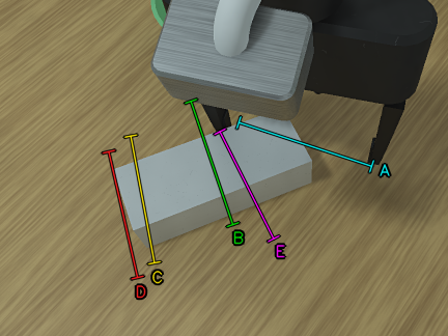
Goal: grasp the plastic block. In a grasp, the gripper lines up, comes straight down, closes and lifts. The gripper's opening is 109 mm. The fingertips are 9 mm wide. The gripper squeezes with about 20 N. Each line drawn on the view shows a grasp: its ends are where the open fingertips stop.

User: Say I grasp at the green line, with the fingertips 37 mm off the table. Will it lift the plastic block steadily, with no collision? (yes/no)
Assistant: no
